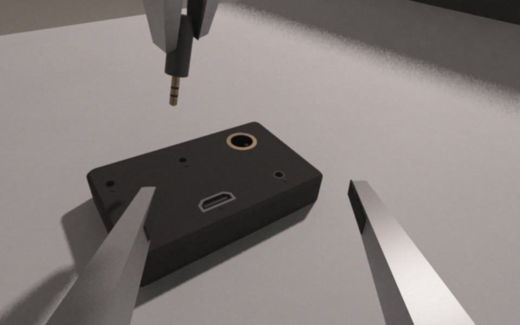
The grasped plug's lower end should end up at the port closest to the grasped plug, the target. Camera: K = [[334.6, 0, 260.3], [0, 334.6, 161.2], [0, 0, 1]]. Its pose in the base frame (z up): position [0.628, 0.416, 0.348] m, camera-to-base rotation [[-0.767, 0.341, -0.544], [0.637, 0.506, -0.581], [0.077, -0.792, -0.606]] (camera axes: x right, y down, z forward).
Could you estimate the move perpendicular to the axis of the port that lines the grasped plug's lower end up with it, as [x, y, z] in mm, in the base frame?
[-2.9, -0.6, 0.0]
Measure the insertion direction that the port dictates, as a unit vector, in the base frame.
[0.00, 0.00, -1.00]
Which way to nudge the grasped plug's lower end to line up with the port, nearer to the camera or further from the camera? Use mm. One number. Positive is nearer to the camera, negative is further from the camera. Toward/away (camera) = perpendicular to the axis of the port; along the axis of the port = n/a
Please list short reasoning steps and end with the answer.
Leading end at (172, 104), port at (182, 160)
Gap along the axis ≈ 32.2 mm
Pushed straight in, it lands at (178, 162)
Its miss has a component of 2.2 px nearer to the camera
Scale that way ≈ 1.21 px/mm
Offset = 2.2 / 1.21 = 1.8 mm
Answer: -1.8
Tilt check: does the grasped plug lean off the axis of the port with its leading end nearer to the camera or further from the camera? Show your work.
Leading end at (172, 104)
30 mm back along its center line: (180, 34)
If it were straight, that would be at (166, 35)
The difference has a component of 3.1 px further from the camera
At about 0.81 px/mm, that's 3.1 / 0.81 = 3.8 mm
Its upper end leans asin(3.8 / 30) = 7° that way, so its leading end points nearer to the camera
Answer: Nearer
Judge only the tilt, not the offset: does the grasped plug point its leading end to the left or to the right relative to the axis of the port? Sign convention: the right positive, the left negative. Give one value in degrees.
-11
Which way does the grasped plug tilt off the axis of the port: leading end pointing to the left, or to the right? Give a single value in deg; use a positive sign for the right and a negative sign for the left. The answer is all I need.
-11
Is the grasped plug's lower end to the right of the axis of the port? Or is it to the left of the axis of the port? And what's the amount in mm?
2.3 mm left
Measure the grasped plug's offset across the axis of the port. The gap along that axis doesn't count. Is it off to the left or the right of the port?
left
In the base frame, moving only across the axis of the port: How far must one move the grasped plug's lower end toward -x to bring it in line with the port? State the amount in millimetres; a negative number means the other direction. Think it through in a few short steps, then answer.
Move to the right ≈ 2.3 mm, along [-0.90, 0.44, 0.00]
Move further from the camera ≈ 1.8 mm, along [-0.44, -0.90, 0.00]
x: 2.3 × -0.9 + 1.8 × -0.44 = -2.9 mm
Answer: 2.9
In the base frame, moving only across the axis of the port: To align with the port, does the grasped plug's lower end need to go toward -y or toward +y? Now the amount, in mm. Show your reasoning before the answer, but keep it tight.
Move to the right ≈ 2.3 mm, along [-0.90, 0.44, 0.00]
Move further from the camera ≈ 1.8 mm, along [-0.44, -0.90, 0.00]
y: 2.3 × 0.44 + 1.8 × -0.9 = -0.6 mm
Answer: 0.6 mm -y
